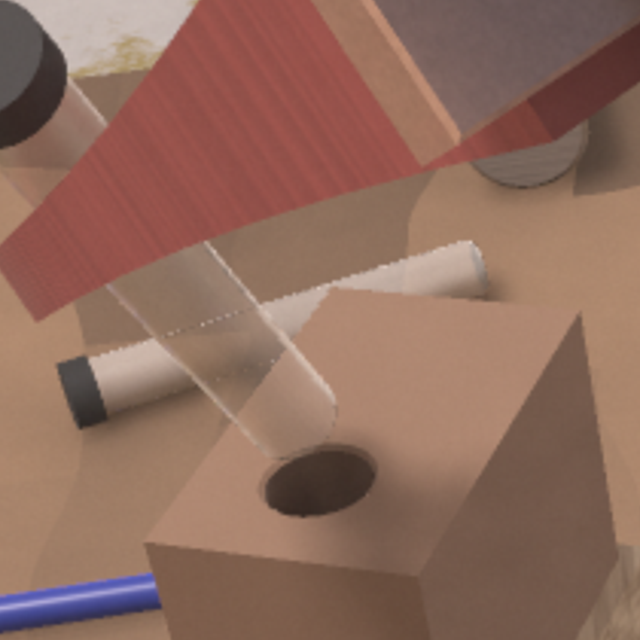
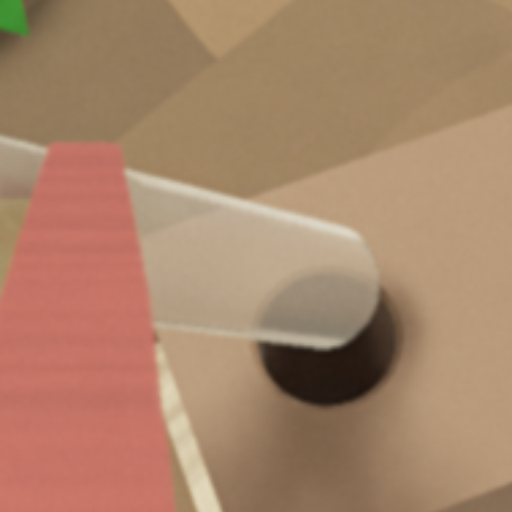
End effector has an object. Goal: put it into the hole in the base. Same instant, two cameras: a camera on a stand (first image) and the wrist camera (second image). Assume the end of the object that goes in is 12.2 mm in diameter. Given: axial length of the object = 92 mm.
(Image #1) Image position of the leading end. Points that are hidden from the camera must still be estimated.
[295, 419]
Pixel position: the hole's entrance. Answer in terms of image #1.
[318, 479]
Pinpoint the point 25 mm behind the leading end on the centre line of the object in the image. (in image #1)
[223, 338]
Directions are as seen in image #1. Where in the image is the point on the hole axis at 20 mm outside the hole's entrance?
[289, 356]
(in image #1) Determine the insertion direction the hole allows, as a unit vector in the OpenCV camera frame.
[0.09, 0.81, 0.58]
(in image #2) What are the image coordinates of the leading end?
[330, 286]
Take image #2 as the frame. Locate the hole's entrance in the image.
[326, 337]
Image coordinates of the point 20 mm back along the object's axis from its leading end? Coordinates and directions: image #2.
[221, 265]
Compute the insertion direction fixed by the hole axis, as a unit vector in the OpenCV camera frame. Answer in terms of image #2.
[-0.02, 0.32, 0.95]
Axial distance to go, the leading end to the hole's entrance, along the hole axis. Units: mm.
8.6 mm
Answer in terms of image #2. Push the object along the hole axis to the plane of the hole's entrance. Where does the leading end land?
[332, 313]
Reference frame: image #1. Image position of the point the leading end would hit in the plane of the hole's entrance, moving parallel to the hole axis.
[307, 471]
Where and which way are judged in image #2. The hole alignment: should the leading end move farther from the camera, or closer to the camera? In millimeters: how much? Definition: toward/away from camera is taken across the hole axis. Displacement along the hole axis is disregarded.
2.5 mm closer
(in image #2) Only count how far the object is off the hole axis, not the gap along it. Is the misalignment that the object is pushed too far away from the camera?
Yes
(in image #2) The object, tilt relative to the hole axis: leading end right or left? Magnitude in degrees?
29° right
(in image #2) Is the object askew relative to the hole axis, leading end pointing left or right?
Right
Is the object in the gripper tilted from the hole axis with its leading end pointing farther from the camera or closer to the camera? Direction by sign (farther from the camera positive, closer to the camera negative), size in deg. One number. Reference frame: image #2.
+10
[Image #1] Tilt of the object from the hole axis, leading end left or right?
Right
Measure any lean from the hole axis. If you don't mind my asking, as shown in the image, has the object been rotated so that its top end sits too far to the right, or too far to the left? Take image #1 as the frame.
Its top end sits 15° too far to the left.
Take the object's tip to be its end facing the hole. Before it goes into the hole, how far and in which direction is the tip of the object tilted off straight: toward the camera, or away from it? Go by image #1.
27° away from the camera
